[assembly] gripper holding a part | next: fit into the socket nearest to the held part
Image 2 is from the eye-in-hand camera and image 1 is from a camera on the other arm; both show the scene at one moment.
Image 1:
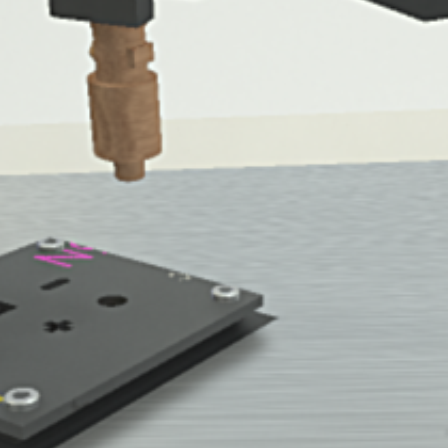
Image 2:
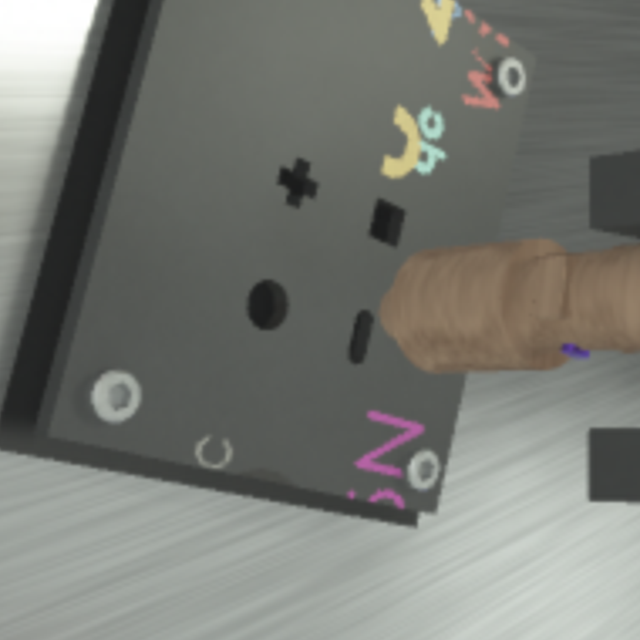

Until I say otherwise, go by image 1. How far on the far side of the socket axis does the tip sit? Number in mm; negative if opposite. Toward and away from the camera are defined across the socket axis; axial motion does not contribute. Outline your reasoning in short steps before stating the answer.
Image 1: tip at (130, 176), socket at (112, 300)
Image 2: tip at (399, 313), socket at (268, 305)
Let g be the gap along the axis, d the offset away from image 1's camera, and s the offset to the right in image 1
s ≈ 4.0 mm
In image 1 it looks 23.4 mm out along the axis: 0.92 g + 0.39 d = 23.4
In image 2 it looks -0.2 mm across the axis (down is positive): 0.88 d + 0.48 s = -0.2
Solving: g = 26.5 mm, d = -2.4 mm
Final answer: -2.4

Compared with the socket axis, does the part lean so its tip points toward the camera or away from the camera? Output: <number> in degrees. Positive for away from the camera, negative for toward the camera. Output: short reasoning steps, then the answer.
If it were straight, the part would be seen about 73° from end-on
It's seen about 68° from end-on
Its back end leans 73 - 68 = 5° toward the camera, so its tip points away from the camera
Final answer: 5
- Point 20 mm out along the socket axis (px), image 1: (109, 205)
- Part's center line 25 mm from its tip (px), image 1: (120, 47)
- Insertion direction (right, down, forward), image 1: [-0.07, 0.93, 0.37]
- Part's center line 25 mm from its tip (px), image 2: (590, 301)
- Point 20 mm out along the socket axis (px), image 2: (388, 314)
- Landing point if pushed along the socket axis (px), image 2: (234, 301)
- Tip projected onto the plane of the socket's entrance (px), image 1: (133, 304)
